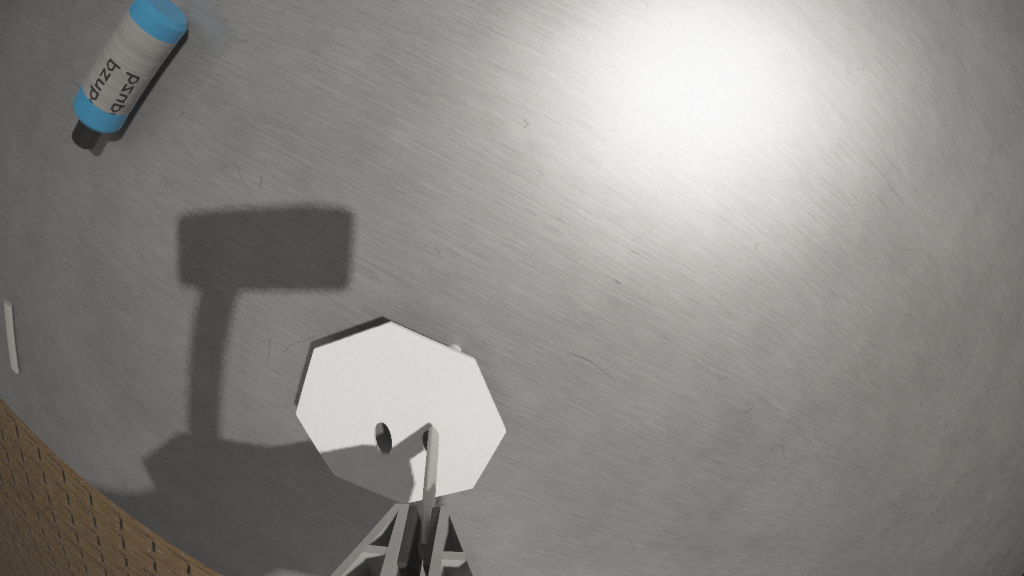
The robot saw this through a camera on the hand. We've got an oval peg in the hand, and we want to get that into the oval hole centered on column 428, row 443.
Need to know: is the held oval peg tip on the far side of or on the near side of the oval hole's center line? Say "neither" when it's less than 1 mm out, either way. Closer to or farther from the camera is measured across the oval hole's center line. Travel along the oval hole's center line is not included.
Near side
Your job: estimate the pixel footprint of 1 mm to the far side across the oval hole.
2.2
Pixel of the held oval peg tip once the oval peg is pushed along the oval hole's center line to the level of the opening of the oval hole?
[435, 431]
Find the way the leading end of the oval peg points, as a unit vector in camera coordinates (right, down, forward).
[-0.08, -0.38, 0.92]
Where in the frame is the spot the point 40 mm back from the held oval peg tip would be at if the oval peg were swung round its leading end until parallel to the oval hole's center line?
[415, 520]
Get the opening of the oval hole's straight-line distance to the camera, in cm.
16.4 cm
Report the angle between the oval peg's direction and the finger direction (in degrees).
5°
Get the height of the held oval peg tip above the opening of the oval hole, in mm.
3 mm
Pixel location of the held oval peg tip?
[433, 437]
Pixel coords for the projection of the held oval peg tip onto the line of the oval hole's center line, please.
[426, 448]
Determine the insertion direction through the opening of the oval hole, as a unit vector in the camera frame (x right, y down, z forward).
[-0.02, -0.28, 0.96]
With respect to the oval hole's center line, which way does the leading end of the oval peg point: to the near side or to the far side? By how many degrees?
Near side, 5°
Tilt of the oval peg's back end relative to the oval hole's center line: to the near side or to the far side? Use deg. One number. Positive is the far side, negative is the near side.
5
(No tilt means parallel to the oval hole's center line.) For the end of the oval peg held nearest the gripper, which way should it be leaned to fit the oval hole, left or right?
left
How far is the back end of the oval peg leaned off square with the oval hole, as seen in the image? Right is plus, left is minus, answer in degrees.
5°
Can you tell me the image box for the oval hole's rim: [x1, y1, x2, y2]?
[421, 431, 434, 454]
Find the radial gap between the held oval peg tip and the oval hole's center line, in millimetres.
6 mm
